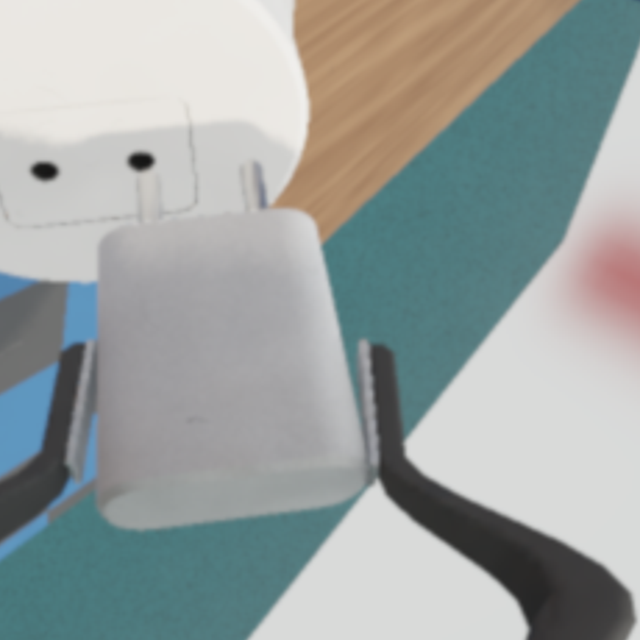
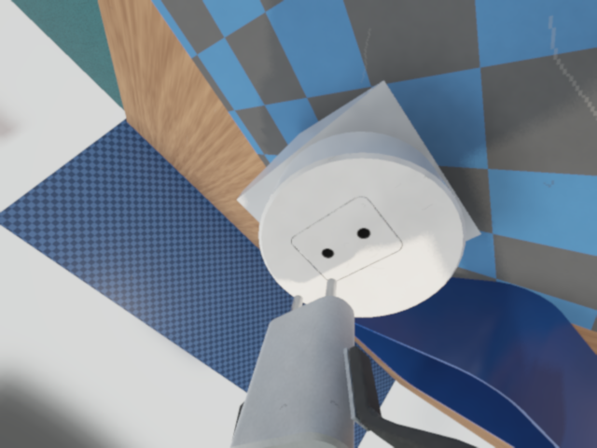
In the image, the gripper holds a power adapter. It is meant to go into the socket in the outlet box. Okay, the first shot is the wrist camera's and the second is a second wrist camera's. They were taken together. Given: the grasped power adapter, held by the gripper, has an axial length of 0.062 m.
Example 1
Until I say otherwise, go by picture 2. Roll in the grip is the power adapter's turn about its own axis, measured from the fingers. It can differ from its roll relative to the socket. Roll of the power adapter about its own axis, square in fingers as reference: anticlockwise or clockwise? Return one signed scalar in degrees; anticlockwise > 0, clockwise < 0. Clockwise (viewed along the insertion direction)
0

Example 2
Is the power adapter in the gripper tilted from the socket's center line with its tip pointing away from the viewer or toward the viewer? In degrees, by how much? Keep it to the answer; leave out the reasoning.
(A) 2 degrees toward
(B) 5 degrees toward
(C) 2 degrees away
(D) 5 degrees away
C

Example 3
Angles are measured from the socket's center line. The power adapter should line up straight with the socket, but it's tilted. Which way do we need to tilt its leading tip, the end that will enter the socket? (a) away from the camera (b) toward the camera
b

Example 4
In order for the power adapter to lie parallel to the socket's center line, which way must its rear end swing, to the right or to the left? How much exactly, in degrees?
Right, 1 degree

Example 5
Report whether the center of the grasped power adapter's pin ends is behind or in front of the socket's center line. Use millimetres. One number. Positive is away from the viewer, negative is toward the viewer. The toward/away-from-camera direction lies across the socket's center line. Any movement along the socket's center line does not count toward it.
18.4

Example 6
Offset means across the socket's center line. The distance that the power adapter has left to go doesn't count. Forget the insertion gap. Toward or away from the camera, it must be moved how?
Toward the camera
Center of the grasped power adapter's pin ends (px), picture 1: (199, 172)
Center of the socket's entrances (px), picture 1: (93, 166)
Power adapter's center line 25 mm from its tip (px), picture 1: (211, 281)
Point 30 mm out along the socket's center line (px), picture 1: (91, 285)
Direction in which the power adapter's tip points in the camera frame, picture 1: [-0.12, -0.74, 0.66]
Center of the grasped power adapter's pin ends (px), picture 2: (314, 289)
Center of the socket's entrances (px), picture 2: (345, 243)
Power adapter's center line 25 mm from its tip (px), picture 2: (306, 337)
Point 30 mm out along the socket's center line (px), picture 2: (344, 295)
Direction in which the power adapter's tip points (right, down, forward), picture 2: [0.17, -0.51, 0.84]
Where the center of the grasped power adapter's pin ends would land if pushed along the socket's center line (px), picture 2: (317, 272)
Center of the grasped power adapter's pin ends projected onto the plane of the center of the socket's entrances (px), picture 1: (194, 132)

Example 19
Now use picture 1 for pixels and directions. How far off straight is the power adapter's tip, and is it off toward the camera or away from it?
2°, toward the camera

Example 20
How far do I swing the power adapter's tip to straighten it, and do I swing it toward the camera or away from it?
2°, away from the camera

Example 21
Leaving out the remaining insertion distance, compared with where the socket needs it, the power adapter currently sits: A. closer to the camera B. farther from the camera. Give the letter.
A

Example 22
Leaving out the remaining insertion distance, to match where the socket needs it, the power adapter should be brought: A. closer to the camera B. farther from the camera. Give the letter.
B
